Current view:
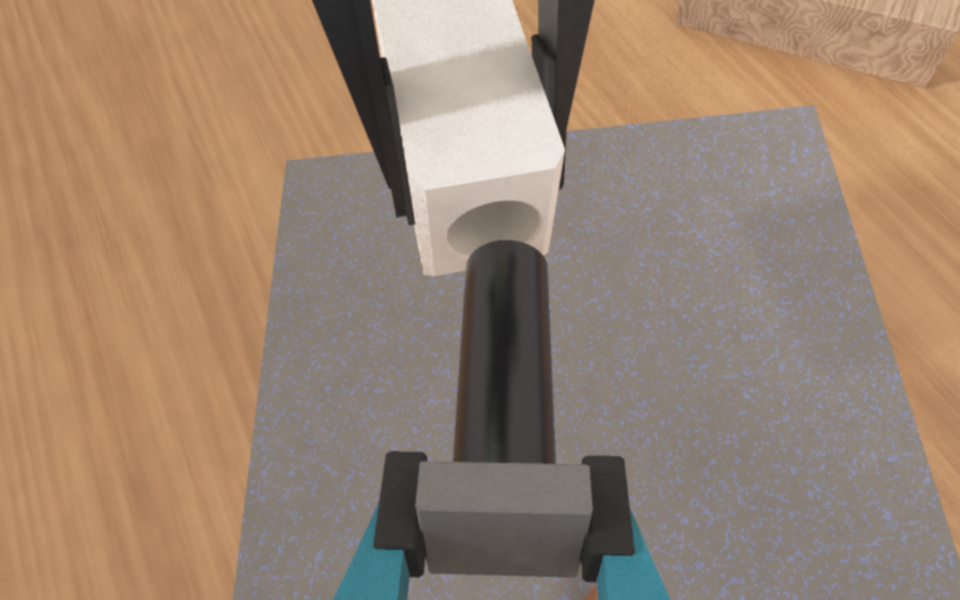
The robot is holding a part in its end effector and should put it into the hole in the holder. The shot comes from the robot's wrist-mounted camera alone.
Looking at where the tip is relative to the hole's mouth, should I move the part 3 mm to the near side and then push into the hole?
Not yet. That move goes the wrong way. Swing the part's tail end 11.4° right and 15.4° to the far side, pivoting on its tip. Move the part 3 mm to the far side. Then slide it straight in.
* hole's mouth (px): (494, 231)
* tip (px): (506, 269)
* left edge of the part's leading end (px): (466, 274)
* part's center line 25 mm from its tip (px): (505, 358)
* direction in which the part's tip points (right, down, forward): [0.03, -0.75, 0.67]
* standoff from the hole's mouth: 13 mm
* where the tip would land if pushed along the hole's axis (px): (494, 225)
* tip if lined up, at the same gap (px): (506, 276)
